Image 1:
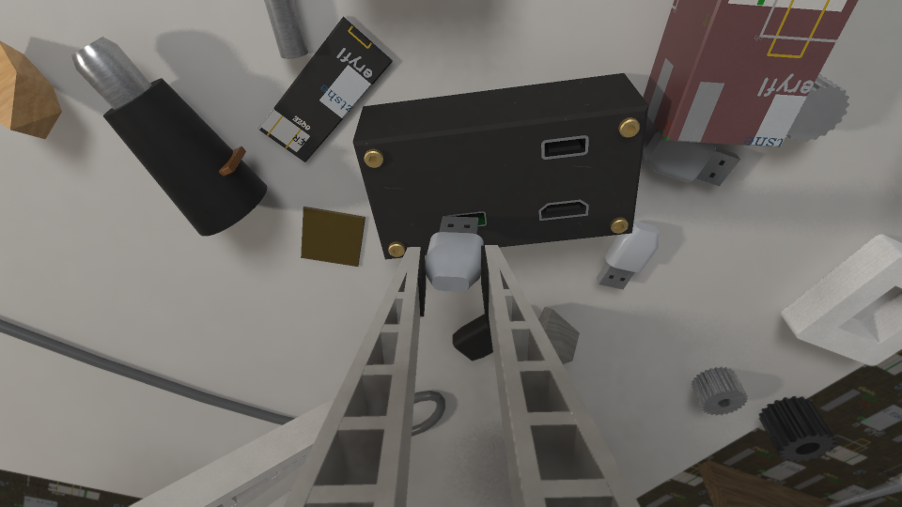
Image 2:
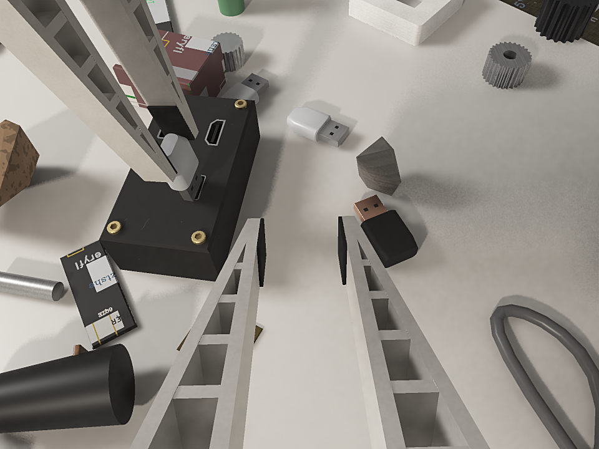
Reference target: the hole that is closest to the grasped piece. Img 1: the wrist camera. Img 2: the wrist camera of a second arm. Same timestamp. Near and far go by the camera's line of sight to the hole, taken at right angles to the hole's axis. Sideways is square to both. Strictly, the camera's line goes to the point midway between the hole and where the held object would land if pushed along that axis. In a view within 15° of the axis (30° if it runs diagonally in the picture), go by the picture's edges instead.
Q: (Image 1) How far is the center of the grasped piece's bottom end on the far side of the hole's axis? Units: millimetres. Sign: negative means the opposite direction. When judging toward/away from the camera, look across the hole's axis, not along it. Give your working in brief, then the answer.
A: Image 1: tip at (460, 222), hole at (466, 220)
Image 2: tip at (193, 189), hole at (195, 187)
Let g be the gap along the axis, d the offset away from image 1's camera, and s the offset to the right in image 1
s ≈ -1.9 mm
In image 1 it looks 0.4 mm out along the axis: 0.59 g + 0.81 d + 0.01 s = 0.4
In image 2 it looks -0.5 mm out along the axis: 0.64 g - 0.43 d + 0.63 s = -0.5
Solving: g = 1.0 mm, d = -0.2 mm
So: -0.2
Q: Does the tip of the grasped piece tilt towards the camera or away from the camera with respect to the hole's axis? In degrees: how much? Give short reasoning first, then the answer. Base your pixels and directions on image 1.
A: Tip at (460, 222)
30 mm back along its center line: (451, 279)
If it were straight, that would be at (463, 283)
The difference has a component of 3.4 px towards the camera
At about 2.55 px/mm, that's 3.4 / 2.55 = 1.3 mm
Its rear end leans asin(1.3 / 30) = 2° that way, so its tip points away from the camera
So: 2 degrees away
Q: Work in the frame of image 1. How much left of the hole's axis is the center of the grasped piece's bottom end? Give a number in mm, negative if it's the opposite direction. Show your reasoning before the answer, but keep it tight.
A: Tip at (460, 222), hole at (466, 220)
Gap along the axis ≈ 0.9 mm
Pushed straight in, it lands at (460, 220)
Its miss has a component of 5.7 px left
Scale that way ≈ 2.98 px/mm
Offset = 5.7 / 2.98 = 1.9 mm
So: +1.9
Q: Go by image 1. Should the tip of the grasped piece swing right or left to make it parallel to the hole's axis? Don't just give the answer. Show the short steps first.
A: Tip at (460, 222)
30 mm back along its center line: (451, 279)
If it were straight, that would be at (463, 283)
The difference has a component of 12.1 px left
At about 3.47 px/mm, that's 12.1 / 3.47 = 3.5 mm
Its rear end leans asin(3.5 / 30) = 7° that way, so its tip points right
So: left
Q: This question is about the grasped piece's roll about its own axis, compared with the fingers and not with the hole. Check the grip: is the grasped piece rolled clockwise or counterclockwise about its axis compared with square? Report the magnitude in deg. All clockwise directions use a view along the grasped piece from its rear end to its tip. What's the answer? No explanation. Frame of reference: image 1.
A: 0 degrees
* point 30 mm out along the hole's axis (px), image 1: (469, 281)
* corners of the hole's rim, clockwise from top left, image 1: (446, 216), (484, 212), (485, 224), (448, 228)
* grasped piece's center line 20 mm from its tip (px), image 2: (178, 162)
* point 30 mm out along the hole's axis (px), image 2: (179, 139)
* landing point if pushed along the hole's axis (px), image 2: (193, 190)
